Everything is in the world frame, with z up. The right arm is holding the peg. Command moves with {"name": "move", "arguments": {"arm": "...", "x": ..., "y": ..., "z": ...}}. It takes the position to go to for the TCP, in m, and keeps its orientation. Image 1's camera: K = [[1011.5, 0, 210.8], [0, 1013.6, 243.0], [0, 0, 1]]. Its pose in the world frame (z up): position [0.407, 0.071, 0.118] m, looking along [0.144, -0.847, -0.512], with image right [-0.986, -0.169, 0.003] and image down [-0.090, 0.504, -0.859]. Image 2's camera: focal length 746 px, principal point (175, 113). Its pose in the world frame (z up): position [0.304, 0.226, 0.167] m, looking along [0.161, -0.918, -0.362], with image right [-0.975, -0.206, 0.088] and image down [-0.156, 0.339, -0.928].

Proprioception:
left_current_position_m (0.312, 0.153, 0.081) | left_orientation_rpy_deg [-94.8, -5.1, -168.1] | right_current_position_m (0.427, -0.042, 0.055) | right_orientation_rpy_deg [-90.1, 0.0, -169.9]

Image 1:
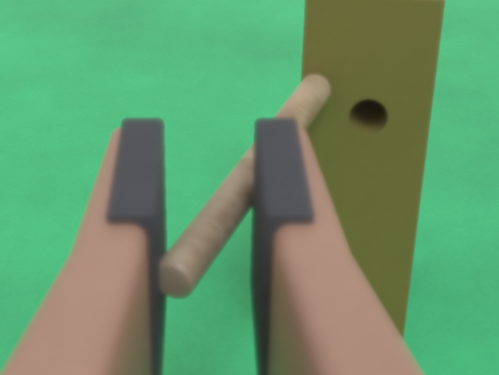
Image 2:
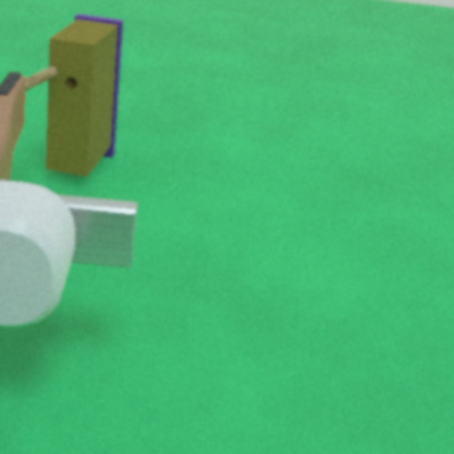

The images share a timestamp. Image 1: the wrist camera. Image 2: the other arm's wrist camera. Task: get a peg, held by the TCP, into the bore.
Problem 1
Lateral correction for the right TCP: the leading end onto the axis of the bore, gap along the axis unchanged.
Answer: {"name": "move", "arguments": {"arm": "right", "x": 0.418, "y": -0.042, "z": 0.051}}
